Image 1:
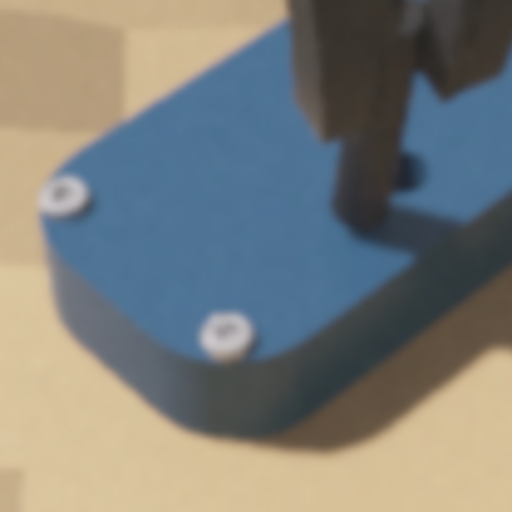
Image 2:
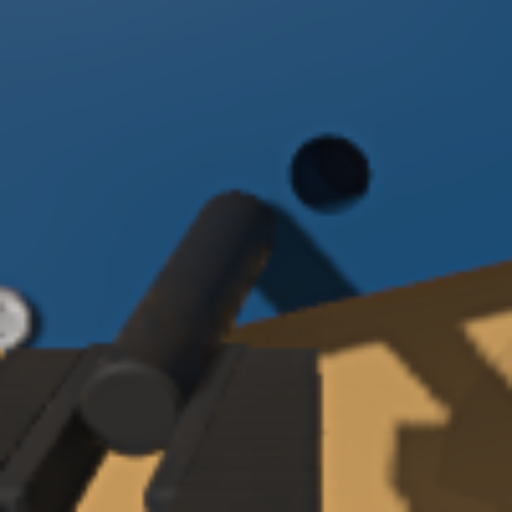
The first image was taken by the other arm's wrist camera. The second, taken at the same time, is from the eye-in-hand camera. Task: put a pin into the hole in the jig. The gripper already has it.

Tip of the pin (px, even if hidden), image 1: (359, 207)
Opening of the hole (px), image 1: (399, 171)
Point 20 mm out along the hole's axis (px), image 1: (400, 44)
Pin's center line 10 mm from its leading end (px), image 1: (369, 156)
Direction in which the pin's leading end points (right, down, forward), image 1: [-0.14, 0.55, 0.82]
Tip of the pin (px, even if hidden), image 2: (238, 226)
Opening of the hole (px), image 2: (329, 174)
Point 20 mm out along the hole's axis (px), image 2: (282, 211)
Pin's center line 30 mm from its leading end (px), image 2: (149, 379)
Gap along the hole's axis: 2 mm
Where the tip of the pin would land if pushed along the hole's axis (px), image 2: (243, 222)
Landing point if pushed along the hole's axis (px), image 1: (359, 219)
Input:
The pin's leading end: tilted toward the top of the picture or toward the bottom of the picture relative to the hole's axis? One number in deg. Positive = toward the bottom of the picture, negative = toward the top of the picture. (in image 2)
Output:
-10.1
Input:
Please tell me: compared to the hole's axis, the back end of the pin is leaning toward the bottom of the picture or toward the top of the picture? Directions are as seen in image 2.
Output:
Down
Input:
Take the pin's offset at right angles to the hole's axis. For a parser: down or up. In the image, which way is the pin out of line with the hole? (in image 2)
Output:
down
